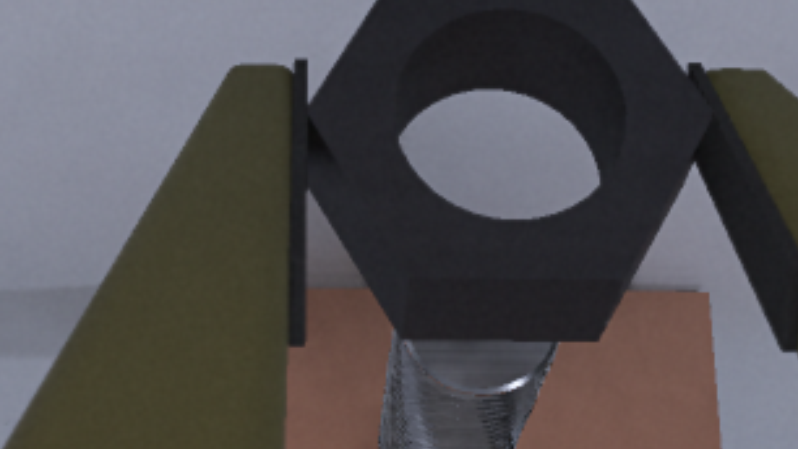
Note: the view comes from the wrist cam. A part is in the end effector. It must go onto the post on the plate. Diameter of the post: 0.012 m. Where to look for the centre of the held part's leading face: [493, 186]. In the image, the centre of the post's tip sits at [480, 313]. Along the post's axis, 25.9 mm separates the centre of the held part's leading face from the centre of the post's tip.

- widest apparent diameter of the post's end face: 164 px
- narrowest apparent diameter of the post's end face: 154 px
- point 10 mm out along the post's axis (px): [492, 268]
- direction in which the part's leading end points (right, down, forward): [0.01, 0.46, 0.89]
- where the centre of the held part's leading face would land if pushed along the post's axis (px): [460, 317]
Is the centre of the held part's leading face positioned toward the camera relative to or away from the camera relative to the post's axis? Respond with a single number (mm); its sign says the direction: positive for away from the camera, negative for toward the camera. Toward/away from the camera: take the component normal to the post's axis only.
-1
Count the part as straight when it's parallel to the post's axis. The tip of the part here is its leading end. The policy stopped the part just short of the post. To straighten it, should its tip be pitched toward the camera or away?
Its tip should be pitched away from the camera.
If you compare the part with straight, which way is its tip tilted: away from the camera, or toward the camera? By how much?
Toward the camera, 2.3 degrees
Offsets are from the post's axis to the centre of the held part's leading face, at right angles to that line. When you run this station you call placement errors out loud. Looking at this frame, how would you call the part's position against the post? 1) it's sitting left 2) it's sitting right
1
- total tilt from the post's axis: 2.4 deg
